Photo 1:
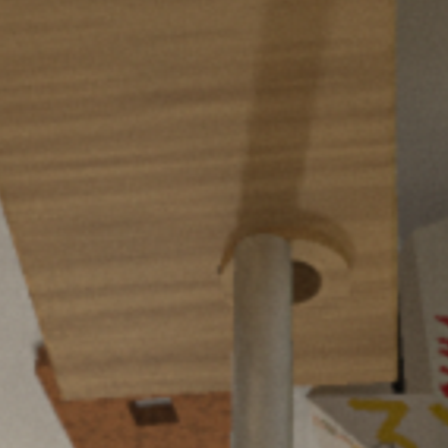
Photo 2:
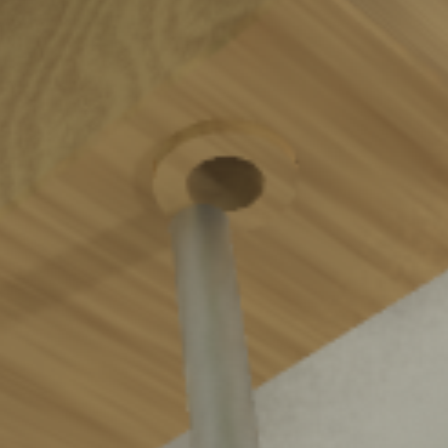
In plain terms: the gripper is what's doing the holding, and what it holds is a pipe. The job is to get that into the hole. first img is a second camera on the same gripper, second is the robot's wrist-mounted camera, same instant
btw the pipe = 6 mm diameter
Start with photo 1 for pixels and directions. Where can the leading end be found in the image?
(263, 251)
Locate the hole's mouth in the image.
(285, 283)
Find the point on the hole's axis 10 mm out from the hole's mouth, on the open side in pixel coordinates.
(288, 356)
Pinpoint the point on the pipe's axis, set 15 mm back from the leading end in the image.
(262, 369)
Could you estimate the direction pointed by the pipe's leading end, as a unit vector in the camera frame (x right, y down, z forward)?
[0.03, -0.80, 0.60]
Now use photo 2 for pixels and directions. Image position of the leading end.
(199, 225)
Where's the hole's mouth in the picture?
(225, 184)
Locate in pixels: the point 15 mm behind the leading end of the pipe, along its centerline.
(213, 339)
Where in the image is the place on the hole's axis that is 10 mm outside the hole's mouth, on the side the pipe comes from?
(230, 260)
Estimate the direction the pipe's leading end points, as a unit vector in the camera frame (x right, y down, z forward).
[-0.10, -0.72, 0.69]
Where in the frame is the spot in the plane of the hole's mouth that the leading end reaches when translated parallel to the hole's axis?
(199, 223)
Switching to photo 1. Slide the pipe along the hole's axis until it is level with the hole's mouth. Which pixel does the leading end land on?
(263, 249)
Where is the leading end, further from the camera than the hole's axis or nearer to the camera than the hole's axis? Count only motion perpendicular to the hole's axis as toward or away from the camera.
Nearer
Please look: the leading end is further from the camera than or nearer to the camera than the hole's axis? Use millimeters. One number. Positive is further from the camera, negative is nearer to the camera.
-5.5
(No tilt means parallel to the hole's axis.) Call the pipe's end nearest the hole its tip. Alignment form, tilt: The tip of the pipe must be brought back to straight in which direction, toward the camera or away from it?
The tip must be brought back 2.8° away from the camera.
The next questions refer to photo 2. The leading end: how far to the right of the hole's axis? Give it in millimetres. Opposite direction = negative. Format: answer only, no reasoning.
-2.8
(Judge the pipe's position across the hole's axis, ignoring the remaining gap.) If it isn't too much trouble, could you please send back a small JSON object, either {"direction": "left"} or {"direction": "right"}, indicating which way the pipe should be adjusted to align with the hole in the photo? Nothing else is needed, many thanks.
{"direction": "right"}
